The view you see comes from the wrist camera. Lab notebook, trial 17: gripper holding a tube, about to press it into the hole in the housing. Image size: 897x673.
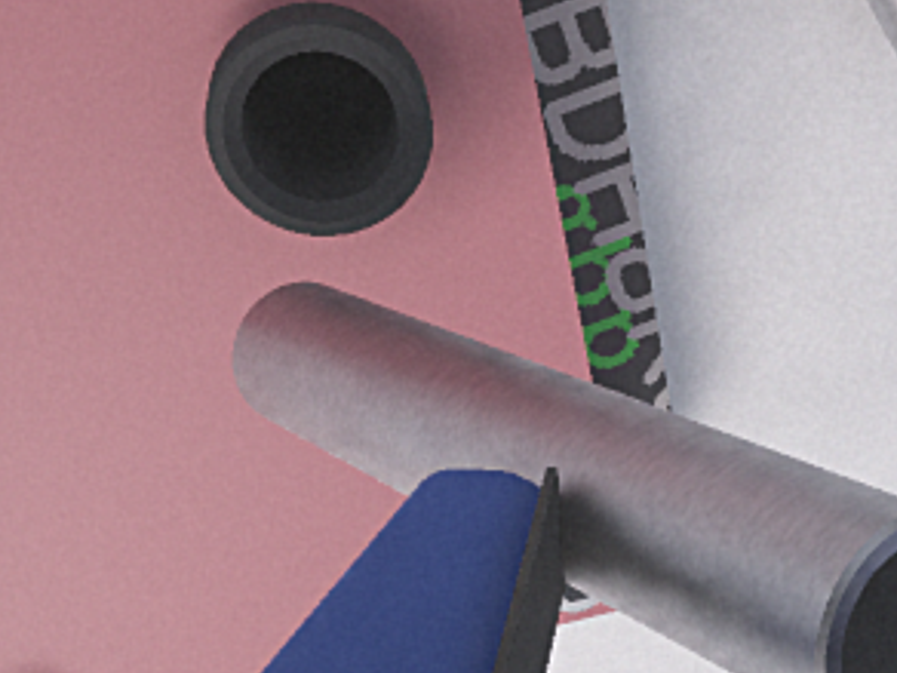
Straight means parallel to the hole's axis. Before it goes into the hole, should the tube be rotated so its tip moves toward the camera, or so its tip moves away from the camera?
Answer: It should be rotated so its tip moves toward the camera.
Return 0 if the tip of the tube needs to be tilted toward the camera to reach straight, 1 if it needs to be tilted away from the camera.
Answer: 0
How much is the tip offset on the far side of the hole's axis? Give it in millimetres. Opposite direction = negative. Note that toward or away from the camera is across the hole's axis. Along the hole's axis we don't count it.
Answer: 14.0
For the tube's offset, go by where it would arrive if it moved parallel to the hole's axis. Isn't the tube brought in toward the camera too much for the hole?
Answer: No
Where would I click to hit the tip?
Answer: (302, 354)
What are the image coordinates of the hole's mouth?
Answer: (320, 133)
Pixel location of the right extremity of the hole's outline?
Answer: (399, 136)
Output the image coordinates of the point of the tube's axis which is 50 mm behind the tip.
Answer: (740, 553)
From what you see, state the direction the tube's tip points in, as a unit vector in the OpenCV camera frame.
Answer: [-0.63, -0.26, 0.73]
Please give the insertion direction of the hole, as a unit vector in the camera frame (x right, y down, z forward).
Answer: [-0.21, -0.50, 0.84]
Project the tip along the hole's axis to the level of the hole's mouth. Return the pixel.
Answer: (302, 297)
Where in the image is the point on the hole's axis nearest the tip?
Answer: (321, 179)
